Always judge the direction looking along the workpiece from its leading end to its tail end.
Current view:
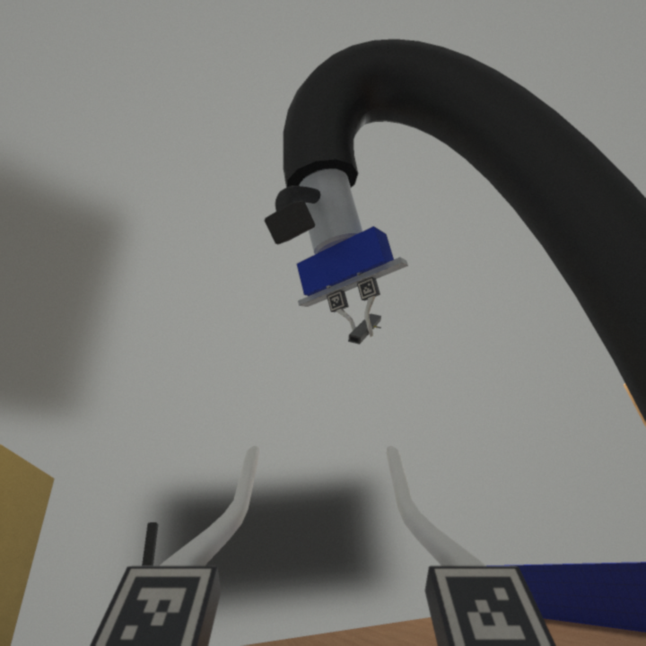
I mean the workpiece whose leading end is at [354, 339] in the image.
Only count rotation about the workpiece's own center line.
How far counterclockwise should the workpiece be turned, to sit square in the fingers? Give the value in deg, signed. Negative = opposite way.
32
